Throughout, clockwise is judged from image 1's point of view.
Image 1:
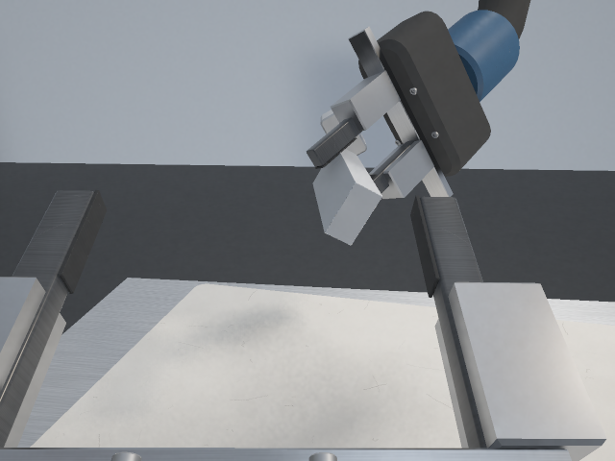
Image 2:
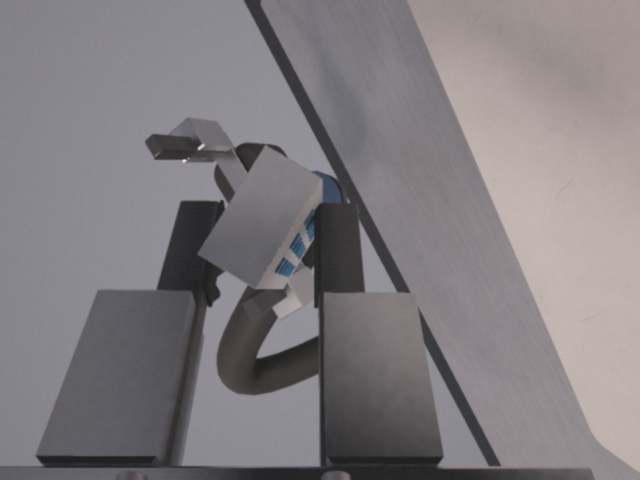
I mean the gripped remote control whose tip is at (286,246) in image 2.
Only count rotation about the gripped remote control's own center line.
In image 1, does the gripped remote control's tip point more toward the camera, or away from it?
Toward
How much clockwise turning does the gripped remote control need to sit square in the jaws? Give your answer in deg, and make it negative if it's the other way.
+30.2
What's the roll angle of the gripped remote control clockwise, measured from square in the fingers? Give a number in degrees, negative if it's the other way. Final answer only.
-30.2
